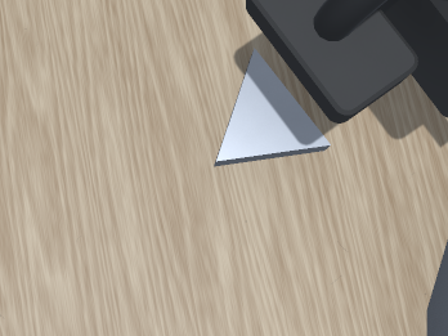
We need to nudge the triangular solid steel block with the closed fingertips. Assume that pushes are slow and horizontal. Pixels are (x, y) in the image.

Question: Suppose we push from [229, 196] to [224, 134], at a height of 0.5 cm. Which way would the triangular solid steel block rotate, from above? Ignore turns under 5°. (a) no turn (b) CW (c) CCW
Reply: b
